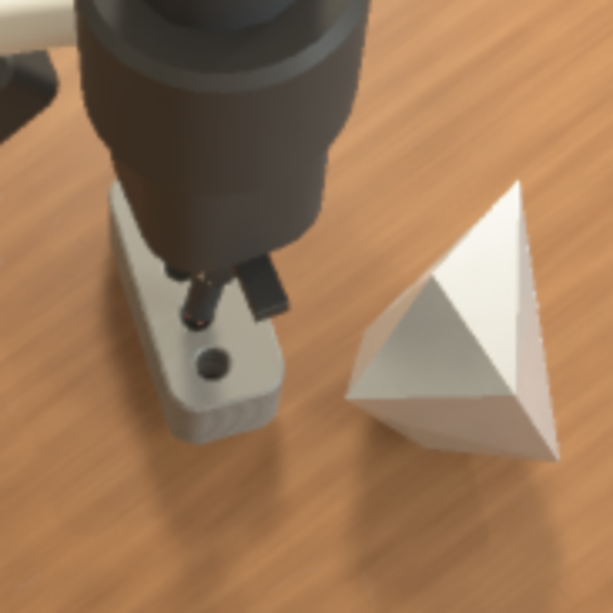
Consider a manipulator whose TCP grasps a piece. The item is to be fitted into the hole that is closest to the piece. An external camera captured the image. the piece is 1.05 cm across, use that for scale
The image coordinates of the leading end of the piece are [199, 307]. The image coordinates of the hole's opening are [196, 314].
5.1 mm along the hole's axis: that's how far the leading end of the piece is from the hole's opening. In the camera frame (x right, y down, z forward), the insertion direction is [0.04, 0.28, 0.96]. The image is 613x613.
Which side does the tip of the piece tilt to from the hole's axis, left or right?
Left

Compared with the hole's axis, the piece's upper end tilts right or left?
Right

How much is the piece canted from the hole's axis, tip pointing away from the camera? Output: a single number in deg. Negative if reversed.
1

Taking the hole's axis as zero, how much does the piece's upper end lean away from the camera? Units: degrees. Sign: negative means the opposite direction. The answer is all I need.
-1

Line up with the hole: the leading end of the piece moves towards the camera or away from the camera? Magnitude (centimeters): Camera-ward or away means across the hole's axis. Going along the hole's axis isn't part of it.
Away, 0.02 cm

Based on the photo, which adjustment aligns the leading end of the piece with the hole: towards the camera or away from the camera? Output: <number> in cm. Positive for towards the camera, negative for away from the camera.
-0.02
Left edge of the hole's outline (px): [179, 312]
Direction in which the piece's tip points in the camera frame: [-0.06, 0.24, 0.97]
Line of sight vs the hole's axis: 26°
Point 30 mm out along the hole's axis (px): [200, 270]
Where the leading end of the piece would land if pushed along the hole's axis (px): [199, 314]
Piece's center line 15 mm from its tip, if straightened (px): [201, 286]
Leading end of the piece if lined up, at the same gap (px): [197, 307]
